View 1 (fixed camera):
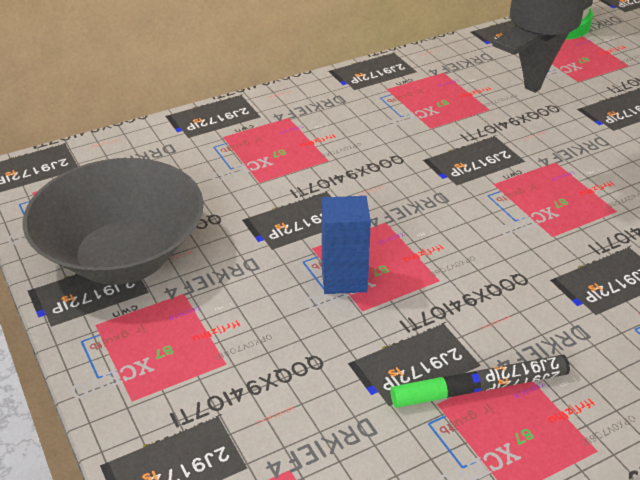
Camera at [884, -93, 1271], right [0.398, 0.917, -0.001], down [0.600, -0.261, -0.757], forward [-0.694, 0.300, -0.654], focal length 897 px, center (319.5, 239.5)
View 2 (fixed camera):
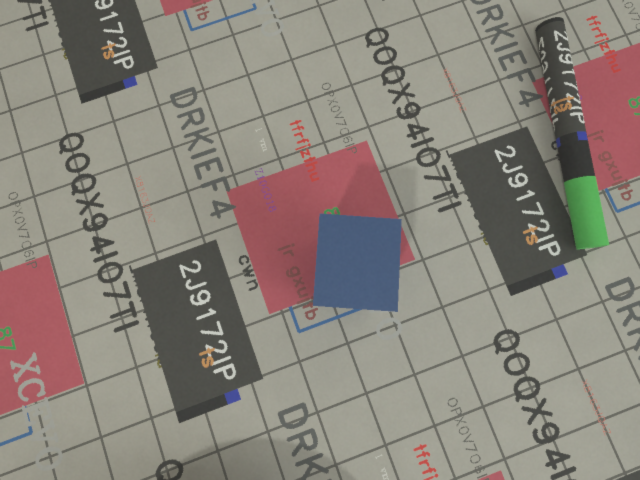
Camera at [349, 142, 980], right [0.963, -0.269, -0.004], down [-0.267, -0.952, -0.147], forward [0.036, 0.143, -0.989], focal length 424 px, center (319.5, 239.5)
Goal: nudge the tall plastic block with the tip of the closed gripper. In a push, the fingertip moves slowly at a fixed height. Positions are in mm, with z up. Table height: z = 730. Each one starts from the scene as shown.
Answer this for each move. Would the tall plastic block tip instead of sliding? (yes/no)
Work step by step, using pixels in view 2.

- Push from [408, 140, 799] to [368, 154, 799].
Center of mass: [351, 269]
Path: [456, 270] to [358, 263]
The push is 69 mm up, and the edge of the base is 17 mm past the center of mass.
Tipping takes table friction over about 0.2, and most tables have more.
Answer: yes

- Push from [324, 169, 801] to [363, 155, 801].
Center of mass: [351, 269]
Path: [250, 256] to [346, 262]
The push is 71 mm up, and the edge of the base is 17 mm past the center of mass.
Tipping takes table friction over about 0.2, and most tables have more.
Answer: yes
